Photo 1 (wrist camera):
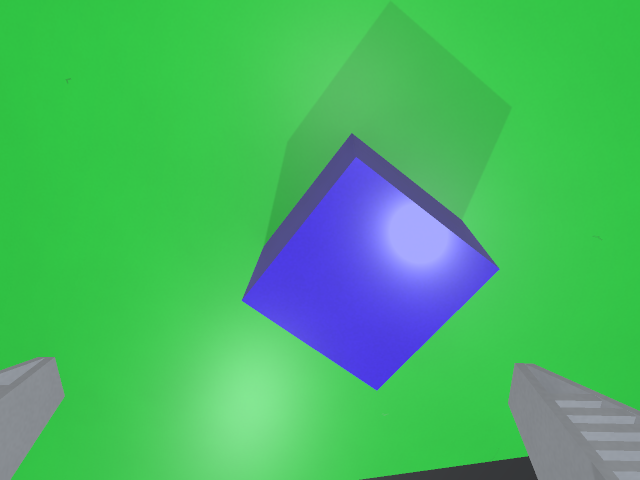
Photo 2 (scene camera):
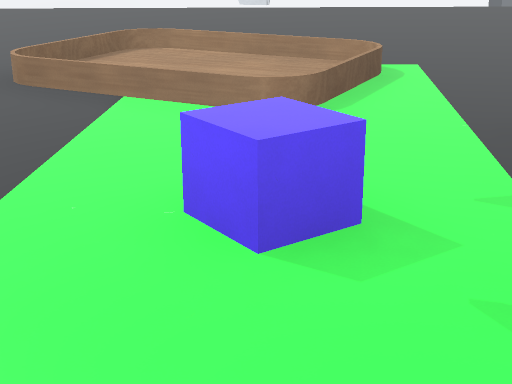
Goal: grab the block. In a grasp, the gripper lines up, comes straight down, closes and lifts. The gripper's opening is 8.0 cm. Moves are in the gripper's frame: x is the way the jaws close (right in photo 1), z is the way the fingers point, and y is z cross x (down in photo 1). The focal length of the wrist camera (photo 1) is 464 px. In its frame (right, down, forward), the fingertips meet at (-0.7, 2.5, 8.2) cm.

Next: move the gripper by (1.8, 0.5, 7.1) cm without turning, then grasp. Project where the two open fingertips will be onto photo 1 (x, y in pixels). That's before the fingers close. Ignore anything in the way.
(239, 251) and (489, 251)

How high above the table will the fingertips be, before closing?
0.8 cm

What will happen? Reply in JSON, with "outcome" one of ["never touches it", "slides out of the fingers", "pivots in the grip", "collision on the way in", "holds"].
{"outcome": "holds"}
